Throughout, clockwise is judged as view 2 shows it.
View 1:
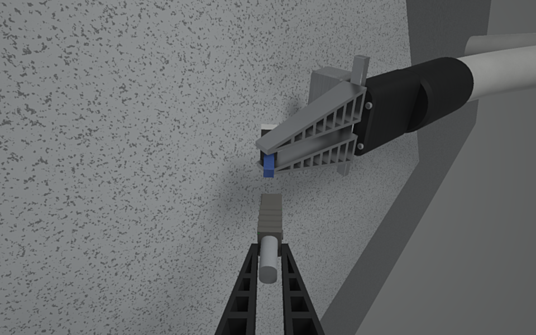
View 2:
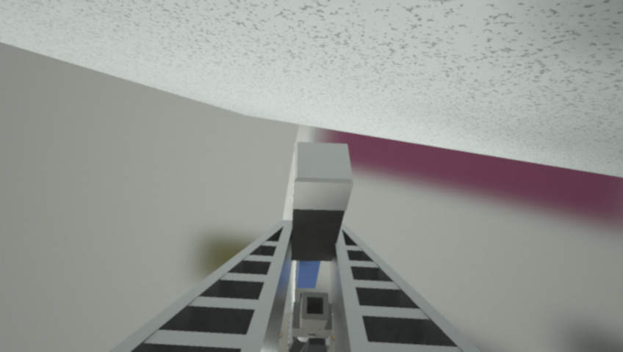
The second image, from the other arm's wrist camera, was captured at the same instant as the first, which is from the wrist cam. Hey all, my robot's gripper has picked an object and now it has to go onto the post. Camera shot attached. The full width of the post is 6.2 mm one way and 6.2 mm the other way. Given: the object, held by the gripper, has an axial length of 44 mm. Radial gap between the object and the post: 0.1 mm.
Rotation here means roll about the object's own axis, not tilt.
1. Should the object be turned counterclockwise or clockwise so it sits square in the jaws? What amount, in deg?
0 degrees

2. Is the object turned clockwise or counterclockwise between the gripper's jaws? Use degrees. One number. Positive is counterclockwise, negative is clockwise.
0

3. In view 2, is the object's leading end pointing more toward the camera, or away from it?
toward
